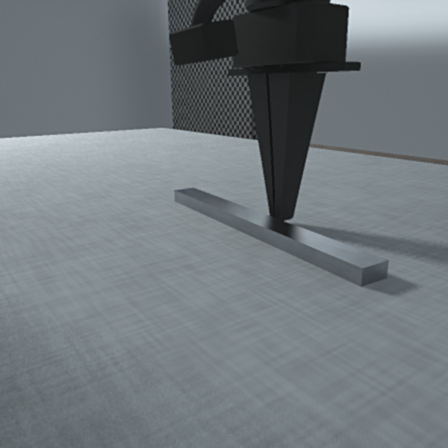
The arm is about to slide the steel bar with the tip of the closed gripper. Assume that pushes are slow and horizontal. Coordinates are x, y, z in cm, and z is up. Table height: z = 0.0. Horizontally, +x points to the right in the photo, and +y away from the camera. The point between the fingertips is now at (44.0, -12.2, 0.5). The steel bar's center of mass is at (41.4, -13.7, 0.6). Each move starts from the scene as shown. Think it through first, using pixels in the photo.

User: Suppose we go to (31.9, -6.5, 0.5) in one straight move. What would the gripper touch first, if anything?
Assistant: Path of the gripper's tip: (281, 219) to (155, 204)
Height above the table: 0.5 cm to 0.5 cm
After 1.6 cm, a finger hits the steel bar at (251, 209).
Answer: The steel bar

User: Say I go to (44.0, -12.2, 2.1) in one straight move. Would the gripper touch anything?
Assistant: Path of the gripper's tip: (281, 219) to (282, 201)
Height above the table: 0.5 cm to 2.1 cm
Nothing is in the way.
Answer: No.

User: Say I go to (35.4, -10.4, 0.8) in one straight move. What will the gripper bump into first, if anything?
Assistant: Path of the gripper's tip: (281, 219) to (186, 211)
Height above the table: 0.5 cm to 0.8 cm
After 1.3 cm, a finger hits the steel bar at (254, 210).
Answer: The steel bar

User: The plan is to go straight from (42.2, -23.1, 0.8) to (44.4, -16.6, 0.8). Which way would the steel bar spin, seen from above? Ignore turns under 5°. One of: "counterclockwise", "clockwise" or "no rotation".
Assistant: Center of mass: (253, 222)
Path: (274, 262) to (293, 231)
Looking along the push, its line passes 3.8 cm right of the center of mass.
Pushing on the right turns it counterclockwise.
Answer: counterclockwise

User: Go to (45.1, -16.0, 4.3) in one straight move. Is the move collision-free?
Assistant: Path of the gripper's tip: (281, 219) to (303, 185)
Height above the table: 0.5 cm to 4.3 cm
Nothing is in the way.
Answer: Yes

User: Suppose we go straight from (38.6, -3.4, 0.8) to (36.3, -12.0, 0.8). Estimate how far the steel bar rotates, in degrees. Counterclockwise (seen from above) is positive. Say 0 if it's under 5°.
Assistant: Center of mass: (253, 222)
Path: (221, 194) to (195, 216)
Looking along the push, its line passes 5.4 cm right of the center of mass.
Pushing on the right turns it counterclockwise.
Answer: 25

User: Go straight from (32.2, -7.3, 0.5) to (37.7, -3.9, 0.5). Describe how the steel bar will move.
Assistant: Center of mass: (253, 222)
Path: (157, 206) to (213, 197)
Looking along the push, its line passes 10.3 cm left of the center of mass.
Pushing on the left turns it clockwise.
Answer: It slides, and turns clockwise by about 15° (seen from above).

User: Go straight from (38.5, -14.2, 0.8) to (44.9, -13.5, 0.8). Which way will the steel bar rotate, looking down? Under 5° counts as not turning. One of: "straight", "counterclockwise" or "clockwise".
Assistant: Center of mass: (253, 222)
Path: (219, 223) to (294, 220)
Looking along the push, its line passes 0.2 cm right of the center of mass.
That leaves almost no lever to turn it.
Answer: straight
